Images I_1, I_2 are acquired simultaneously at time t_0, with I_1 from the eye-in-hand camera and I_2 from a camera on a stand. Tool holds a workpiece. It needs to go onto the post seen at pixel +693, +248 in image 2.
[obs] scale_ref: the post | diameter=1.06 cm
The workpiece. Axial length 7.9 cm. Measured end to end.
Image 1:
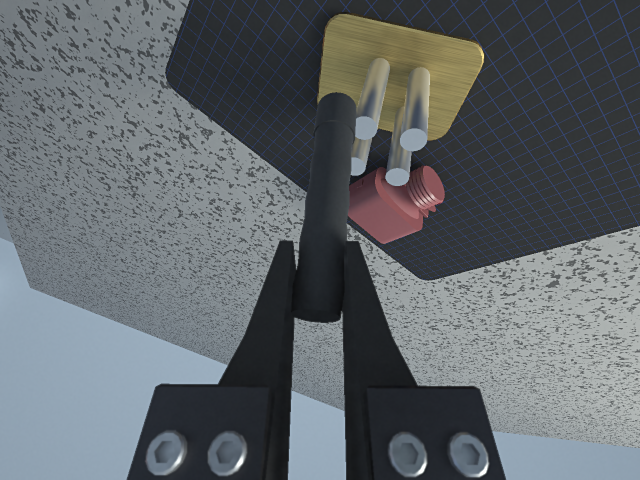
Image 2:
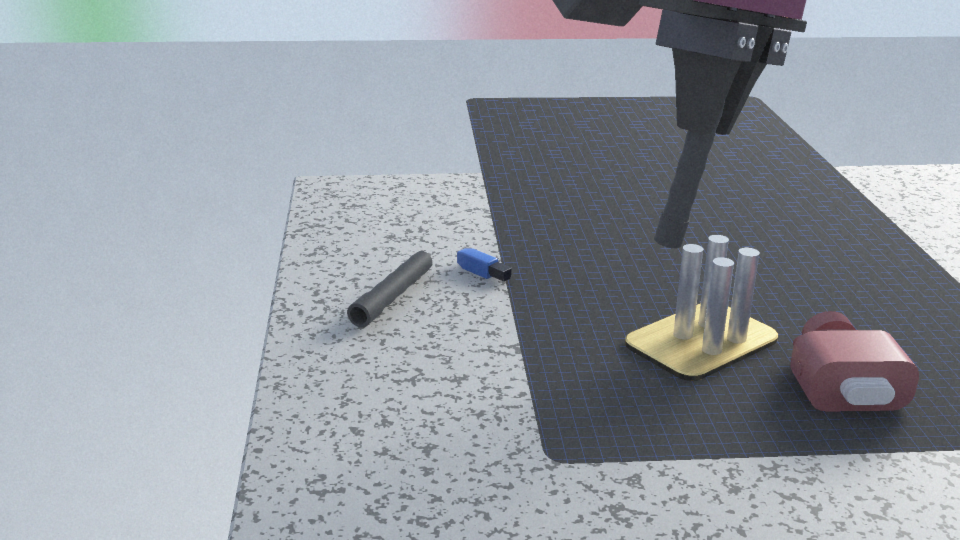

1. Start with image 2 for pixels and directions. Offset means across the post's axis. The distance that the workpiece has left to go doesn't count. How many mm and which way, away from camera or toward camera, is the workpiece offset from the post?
4.3 mm toward the camera.

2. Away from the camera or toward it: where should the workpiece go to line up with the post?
Away from it

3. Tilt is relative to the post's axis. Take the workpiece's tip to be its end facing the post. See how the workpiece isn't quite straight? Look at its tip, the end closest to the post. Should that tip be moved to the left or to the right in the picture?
Right

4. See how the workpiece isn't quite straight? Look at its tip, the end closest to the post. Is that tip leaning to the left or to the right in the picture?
Left

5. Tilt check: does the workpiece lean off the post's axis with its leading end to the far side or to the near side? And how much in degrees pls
near side, 3°

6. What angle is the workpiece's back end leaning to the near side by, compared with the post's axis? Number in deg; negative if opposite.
-3
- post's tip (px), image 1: (364, 128)
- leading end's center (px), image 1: (336, 109)
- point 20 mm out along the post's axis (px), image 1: (356, 159)
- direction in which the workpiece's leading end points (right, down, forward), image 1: [0.10, -0.87, 0.48]
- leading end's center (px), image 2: (667, 242)
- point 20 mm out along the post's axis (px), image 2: (697, 213)
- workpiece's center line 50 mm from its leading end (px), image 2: (695, 153)
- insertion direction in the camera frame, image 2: [-0.02, 0.90, 0.44]
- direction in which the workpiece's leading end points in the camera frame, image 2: [-0.20, 0.88, 0.43]
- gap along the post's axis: 3.8 mm
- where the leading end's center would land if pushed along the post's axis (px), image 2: (666, 248)
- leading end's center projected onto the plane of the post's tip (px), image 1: (338, 104)

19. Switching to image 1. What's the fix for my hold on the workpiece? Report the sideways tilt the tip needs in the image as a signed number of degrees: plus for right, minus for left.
9°
